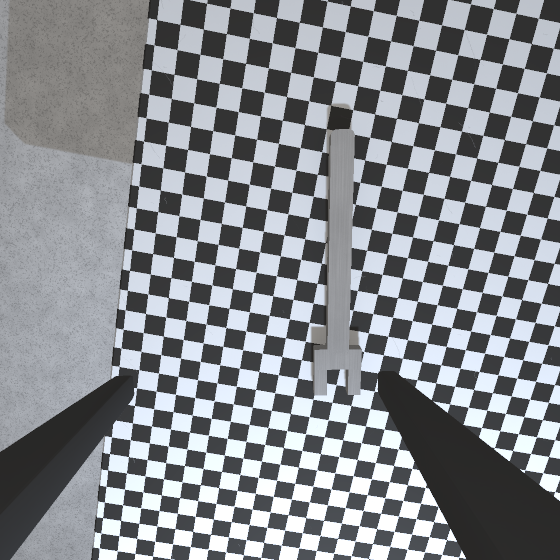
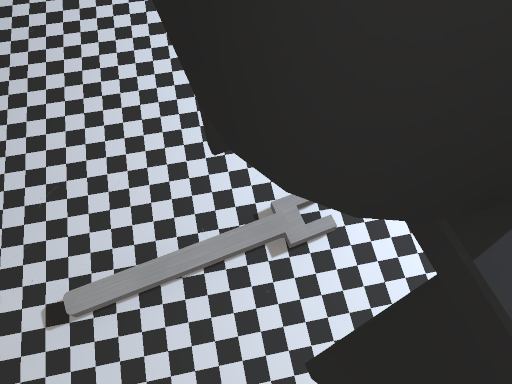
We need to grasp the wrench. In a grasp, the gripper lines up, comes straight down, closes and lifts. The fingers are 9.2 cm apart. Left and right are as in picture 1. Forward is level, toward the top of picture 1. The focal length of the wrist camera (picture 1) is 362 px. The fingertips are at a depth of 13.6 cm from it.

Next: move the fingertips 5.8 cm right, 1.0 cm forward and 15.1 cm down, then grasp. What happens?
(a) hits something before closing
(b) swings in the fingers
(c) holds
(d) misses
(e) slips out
c
